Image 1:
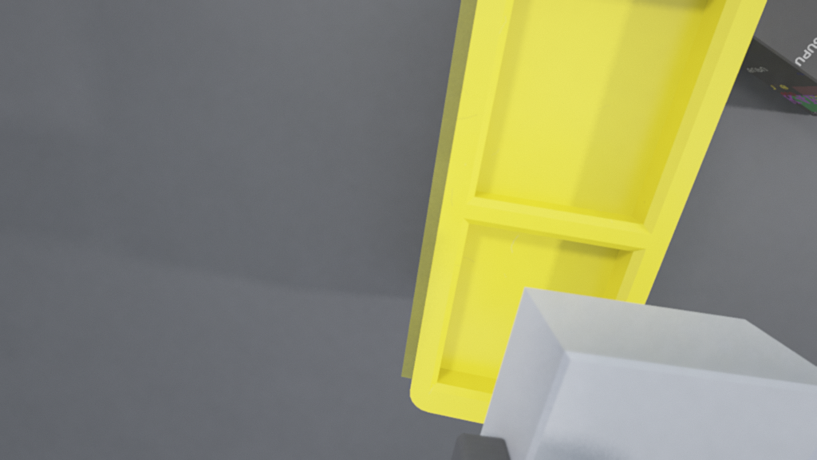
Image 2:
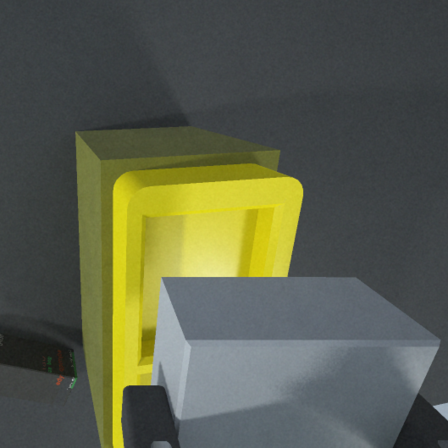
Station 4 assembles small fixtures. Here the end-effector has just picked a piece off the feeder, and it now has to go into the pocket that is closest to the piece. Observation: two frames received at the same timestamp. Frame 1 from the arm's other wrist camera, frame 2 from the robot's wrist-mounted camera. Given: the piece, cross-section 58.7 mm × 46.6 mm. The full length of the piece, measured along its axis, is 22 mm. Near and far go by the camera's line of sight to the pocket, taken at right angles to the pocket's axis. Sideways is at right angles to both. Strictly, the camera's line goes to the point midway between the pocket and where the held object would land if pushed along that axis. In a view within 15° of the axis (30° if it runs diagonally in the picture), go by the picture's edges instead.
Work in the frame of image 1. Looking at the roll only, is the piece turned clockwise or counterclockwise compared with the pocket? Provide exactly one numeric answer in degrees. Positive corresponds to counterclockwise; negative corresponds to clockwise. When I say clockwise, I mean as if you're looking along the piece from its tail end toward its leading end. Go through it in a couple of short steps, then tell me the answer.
Across its leading end, its midline runs from [492, 401] to [681, 425]
Matched to the pocket, that would run from [491, 403] to [682, 423]
So it's rolled about 2° clockwise
So: -2

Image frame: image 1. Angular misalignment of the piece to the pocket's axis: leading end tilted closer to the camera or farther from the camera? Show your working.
If it were straight, the piece would be seen about 46° from end-on
It's seen about 50° from end-on
Its tail end leans 50 - 46 = 4° farther from the camera, so its leading end points closer to the camera
So: Closer

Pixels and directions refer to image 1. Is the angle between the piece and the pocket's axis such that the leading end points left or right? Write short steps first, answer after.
Leading end at [588, 413]
10 mm back along its center line: [610, 451]
If it were straight, that would be at [603, 451]
The difference has a component of 6.8 px right
At about 5.2 px/mm, that's 6.8 / 5.2 = 1.3 mm
Its tail end leans asin(1.3 / 10) = 7° that way, so its leading end points left
So: Left

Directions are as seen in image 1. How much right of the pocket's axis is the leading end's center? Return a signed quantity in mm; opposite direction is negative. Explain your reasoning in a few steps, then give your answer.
Leading end at [588, 413], pocket at [526, 327]
Gap along the axis ≈ 33.5 mm
Pushed straight in, it lands at [554, 329]
Its miss has a component of 26.5 px right
Scale that way ≈ 3.32 px/mm
Offset = 26.5 / 3.32 = 8.0 mm
So: 8.0

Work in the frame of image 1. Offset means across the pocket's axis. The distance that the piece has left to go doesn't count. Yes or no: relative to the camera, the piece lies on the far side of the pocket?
Yes
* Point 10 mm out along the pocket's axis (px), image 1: [531, 346]
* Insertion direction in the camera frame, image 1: [0.13, -0.33, 0.93]
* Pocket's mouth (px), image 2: [206, 289]
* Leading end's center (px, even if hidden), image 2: [237, 368]
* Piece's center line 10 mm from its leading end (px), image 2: [255, 402]
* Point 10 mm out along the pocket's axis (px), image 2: [221, 306]
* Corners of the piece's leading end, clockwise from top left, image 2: [163, 277], [348, 278], [296, 441], [147, 441]
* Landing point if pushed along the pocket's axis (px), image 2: [184, 294]
